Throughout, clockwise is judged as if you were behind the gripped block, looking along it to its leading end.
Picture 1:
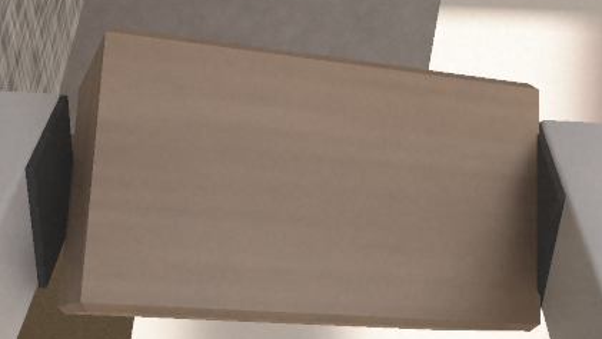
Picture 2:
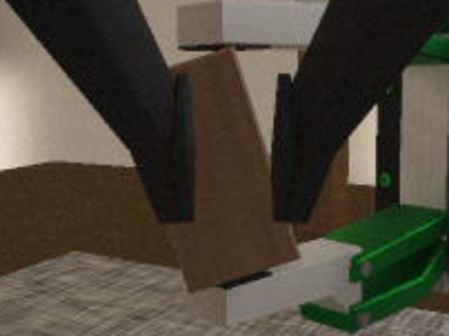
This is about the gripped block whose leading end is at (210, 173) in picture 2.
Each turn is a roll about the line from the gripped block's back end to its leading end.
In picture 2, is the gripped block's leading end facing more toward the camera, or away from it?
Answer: toward
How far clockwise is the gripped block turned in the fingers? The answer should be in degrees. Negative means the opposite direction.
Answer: +17.2
